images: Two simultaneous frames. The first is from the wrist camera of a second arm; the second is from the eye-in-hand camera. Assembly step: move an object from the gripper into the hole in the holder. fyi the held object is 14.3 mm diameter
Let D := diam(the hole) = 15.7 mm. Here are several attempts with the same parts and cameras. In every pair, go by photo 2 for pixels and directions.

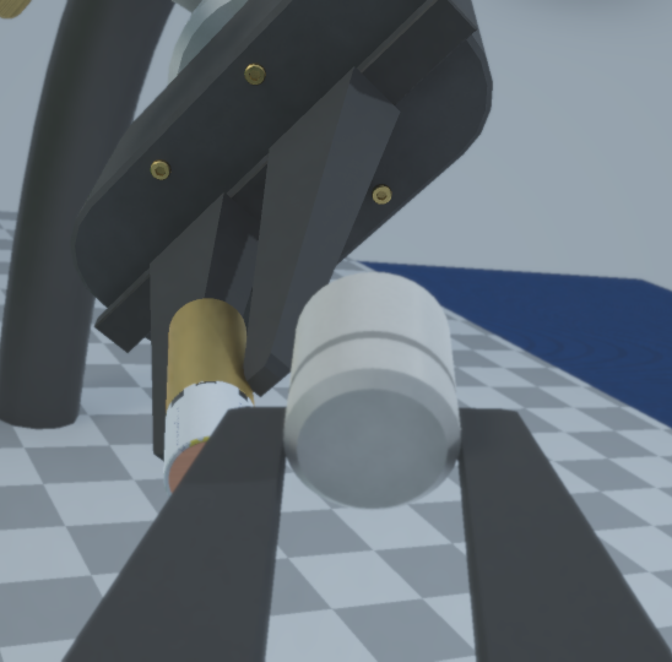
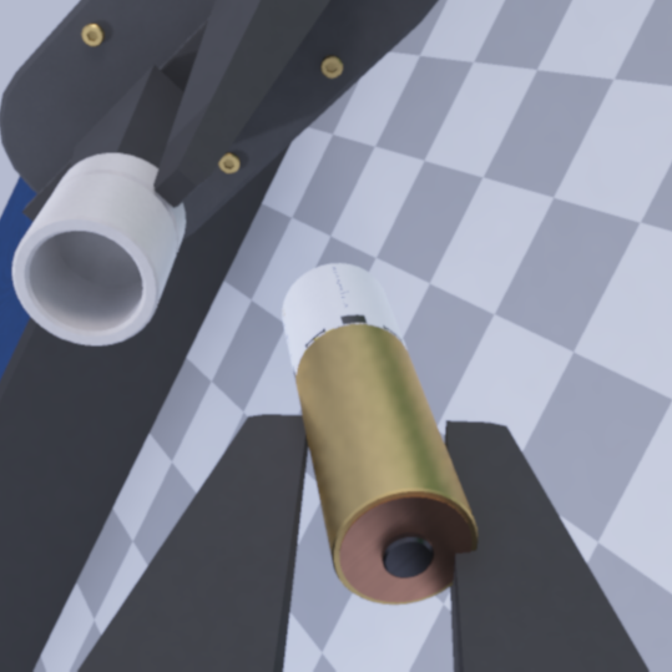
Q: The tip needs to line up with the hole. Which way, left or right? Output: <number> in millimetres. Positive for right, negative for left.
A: -33.2

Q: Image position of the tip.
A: [334, 310]

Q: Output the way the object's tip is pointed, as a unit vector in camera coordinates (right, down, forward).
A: [-0.14, -0.48, 0.87]

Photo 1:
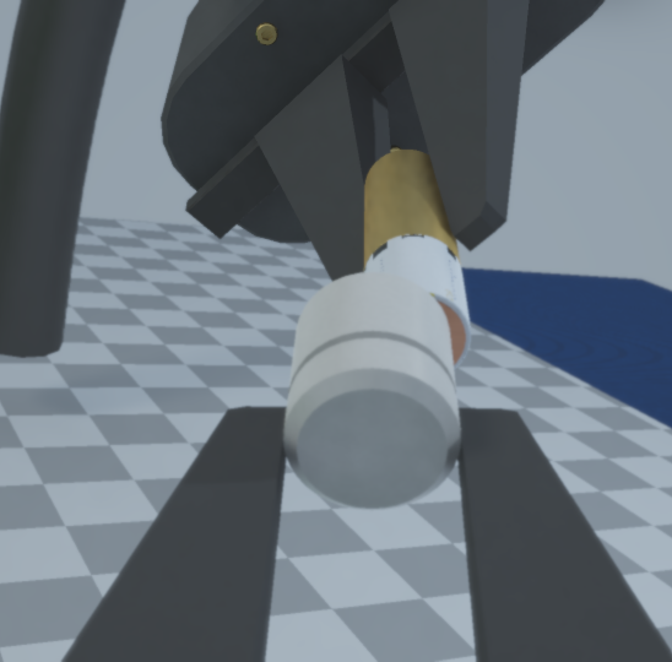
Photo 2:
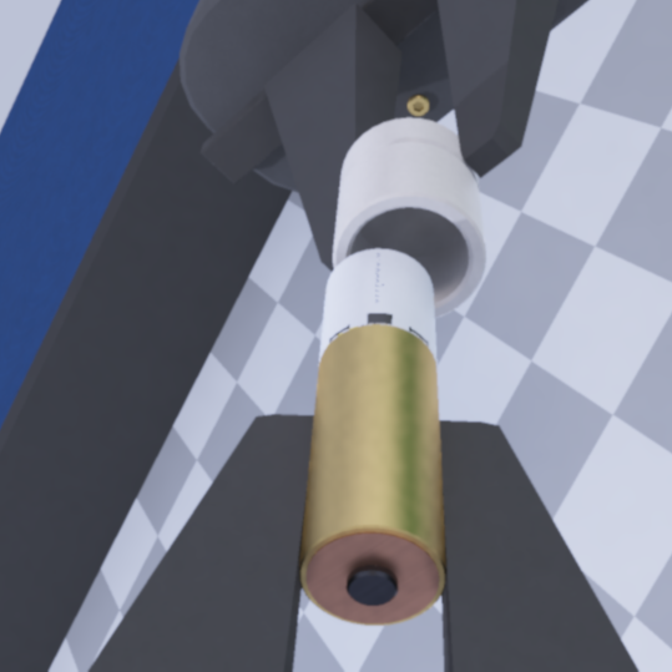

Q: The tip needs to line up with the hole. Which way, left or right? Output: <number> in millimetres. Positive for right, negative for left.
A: 3.8

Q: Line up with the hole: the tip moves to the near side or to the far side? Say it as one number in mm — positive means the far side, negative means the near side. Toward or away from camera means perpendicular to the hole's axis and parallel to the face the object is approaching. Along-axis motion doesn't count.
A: -4.5

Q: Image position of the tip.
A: [379, 293]

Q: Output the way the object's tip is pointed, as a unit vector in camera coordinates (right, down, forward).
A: [0.05, -0.58, 0.81]

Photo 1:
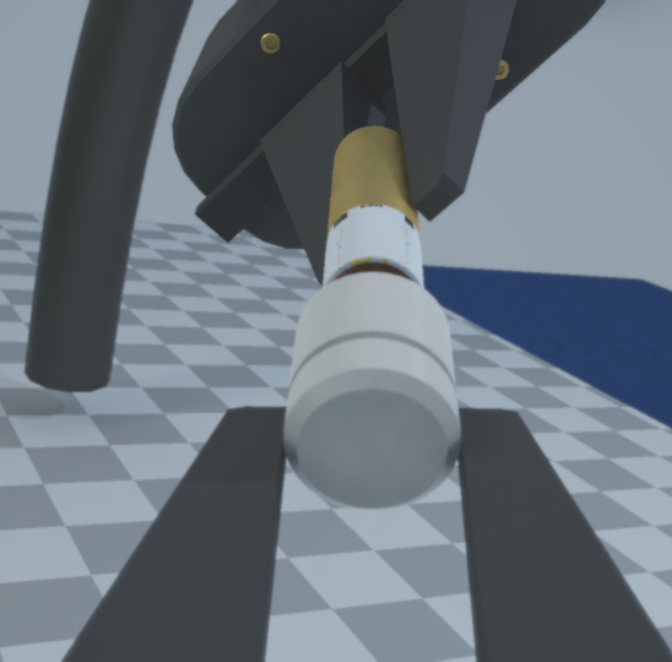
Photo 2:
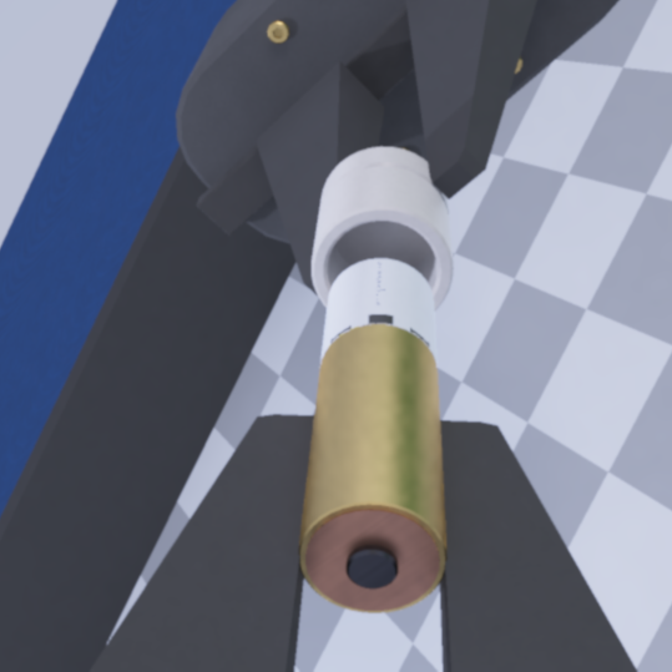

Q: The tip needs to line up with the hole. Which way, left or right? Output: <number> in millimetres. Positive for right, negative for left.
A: 0.0

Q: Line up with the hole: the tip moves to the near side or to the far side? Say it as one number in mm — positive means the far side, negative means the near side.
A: 0.0

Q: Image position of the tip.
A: [381, 304]

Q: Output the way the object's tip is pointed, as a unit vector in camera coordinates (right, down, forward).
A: [0.05, -0.52, 0.85]

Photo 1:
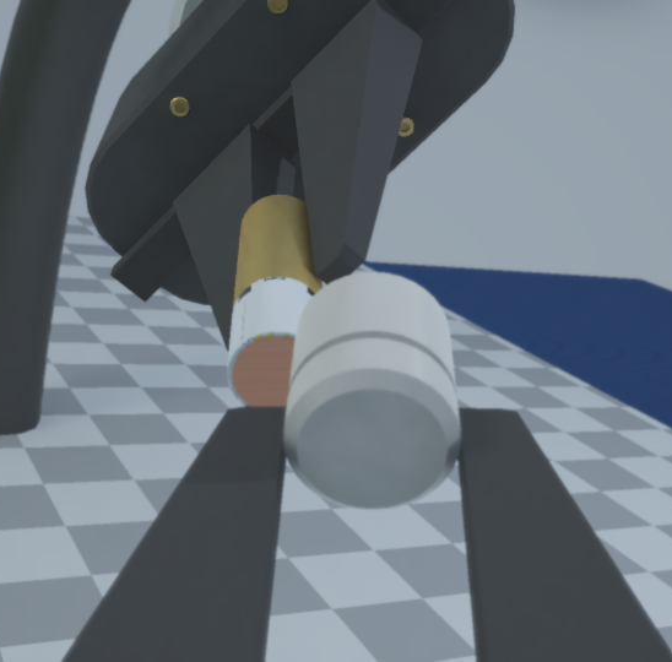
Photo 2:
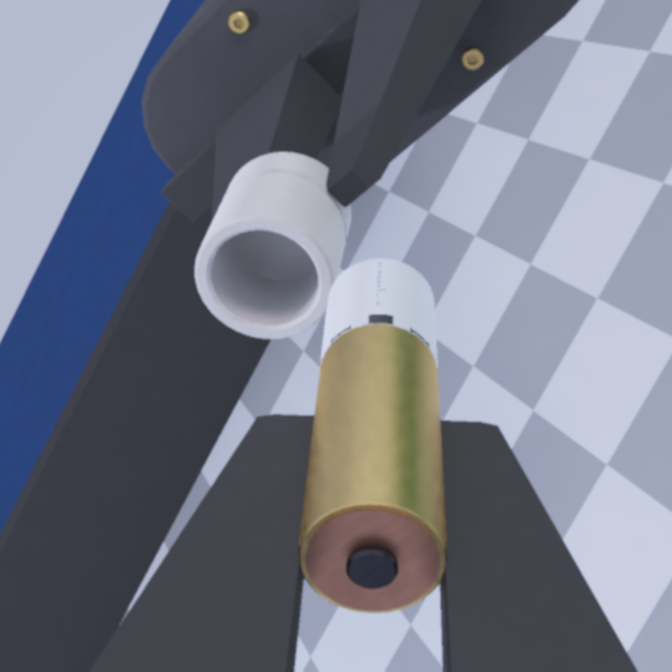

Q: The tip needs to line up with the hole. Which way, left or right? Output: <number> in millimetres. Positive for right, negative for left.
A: -16.5

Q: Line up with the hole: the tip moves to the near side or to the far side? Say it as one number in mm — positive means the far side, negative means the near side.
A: 5.5

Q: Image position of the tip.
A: [381, 304]

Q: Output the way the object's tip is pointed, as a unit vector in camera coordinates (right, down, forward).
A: [0.05, -0.52, 0.85]

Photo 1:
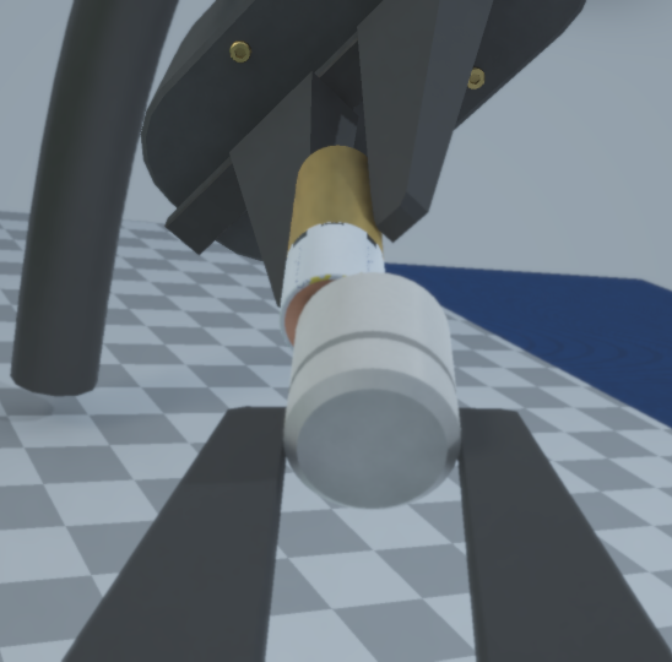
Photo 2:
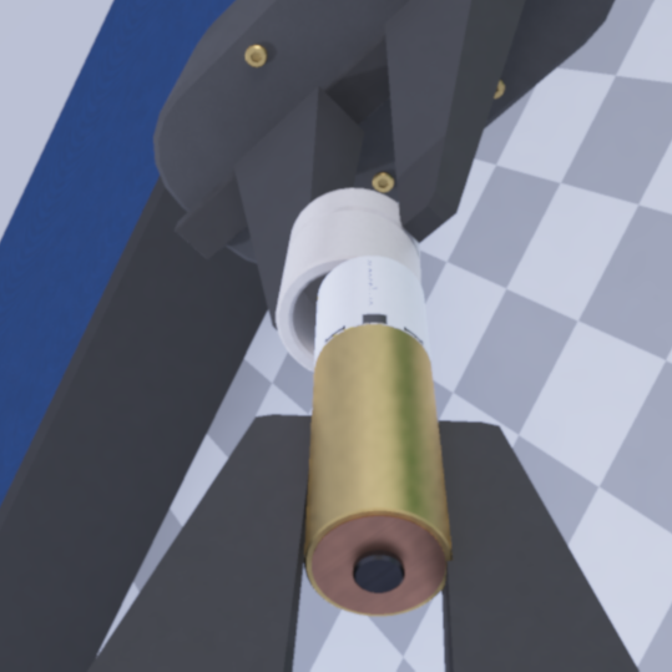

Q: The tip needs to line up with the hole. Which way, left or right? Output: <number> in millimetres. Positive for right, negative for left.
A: -2.8

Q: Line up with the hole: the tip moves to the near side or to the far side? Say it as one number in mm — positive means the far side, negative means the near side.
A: 4.6

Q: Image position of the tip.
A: [370, 301]

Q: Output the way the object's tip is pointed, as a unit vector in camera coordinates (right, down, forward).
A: [0.01, -0.53, 0.84]
